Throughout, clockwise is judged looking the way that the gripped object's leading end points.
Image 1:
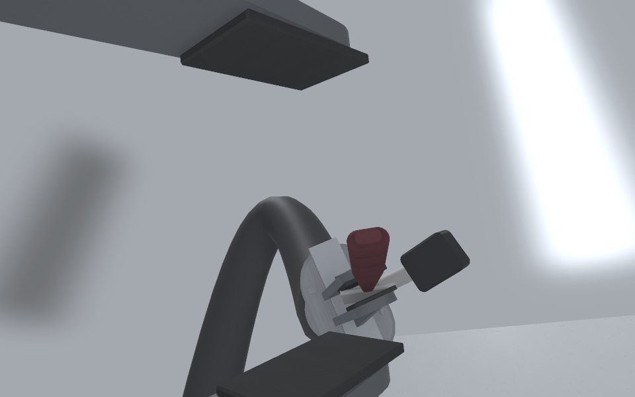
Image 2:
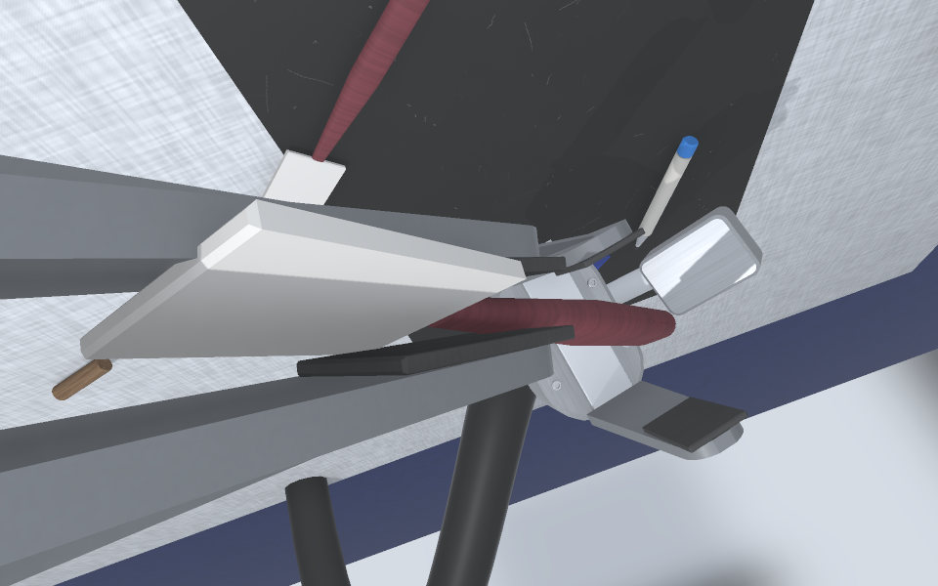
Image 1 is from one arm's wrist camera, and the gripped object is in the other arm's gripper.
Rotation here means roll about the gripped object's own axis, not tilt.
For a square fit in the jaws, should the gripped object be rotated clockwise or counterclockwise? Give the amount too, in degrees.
Clockwise, 16°

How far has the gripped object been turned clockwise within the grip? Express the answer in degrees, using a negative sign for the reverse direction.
-16
